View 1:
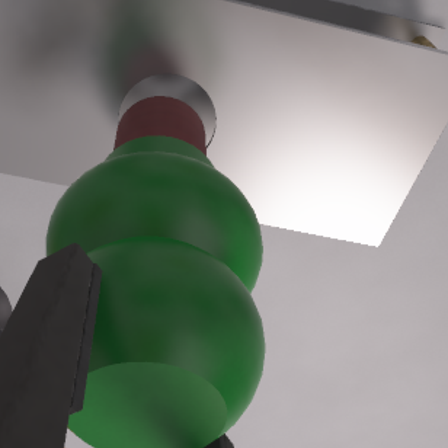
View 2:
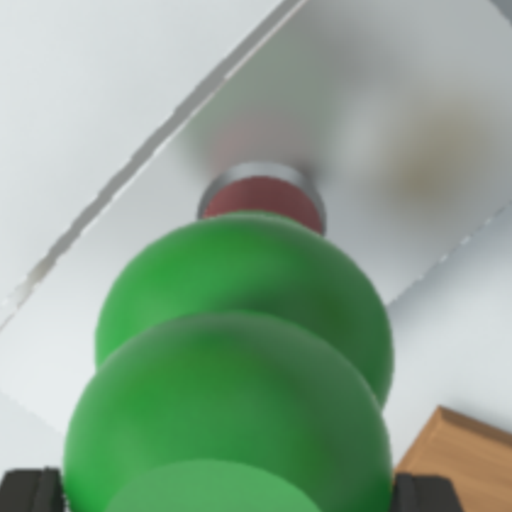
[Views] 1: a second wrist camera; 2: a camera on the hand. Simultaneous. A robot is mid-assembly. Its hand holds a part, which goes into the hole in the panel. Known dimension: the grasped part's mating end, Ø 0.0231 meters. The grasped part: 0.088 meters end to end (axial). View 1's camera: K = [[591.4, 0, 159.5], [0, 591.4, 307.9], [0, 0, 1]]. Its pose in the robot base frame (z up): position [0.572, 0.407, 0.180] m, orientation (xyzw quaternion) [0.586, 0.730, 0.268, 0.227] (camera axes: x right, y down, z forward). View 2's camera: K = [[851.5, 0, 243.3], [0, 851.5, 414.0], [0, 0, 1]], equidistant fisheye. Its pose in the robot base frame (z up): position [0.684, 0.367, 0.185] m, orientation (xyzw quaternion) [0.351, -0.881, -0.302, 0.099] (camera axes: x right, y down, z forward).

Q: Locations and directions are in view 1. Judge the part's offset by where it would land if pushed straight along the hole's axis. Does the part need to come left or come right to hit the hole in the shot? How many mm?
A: Right, 2 mm

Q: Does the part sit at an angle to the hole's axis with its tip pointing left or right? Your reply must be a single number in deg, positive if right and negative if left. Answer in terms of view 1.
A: +1

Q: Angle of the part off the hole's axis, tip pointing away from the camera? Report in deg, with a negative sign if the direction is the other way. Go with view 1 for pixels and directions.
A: -3

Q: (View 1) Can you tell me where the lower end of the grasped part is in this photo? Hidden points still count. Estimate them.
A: (161, 137)

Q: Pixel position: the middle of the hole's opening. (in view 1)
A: (167, 123)

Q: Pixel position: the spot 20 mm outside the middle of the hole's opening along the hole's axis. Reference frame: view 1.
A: (166, 158)

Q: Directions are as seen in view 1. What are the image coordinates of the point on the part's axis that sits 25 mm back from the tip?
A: (158, 189)

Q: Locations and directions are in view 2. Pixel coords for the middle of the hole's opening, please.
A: (261, 222)

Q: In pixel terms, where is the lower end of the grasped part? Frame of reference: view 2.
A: (262, 229)

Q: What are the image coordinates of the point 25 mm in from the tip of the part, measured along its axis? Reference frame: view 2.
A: (253, 287)

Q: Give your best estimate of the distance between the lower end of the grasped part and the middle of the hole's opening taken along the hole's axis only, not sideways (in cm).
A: 0.7

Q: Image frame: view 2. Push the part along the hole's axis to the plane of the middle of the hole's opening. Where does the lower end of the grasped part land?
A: (262, 215)

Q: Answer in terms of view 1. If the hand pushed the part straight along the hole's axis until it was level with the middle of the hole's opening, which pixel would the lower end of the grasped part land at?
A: (161, 125)

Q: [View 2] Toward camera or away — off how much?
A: 2 mm toward the camera.
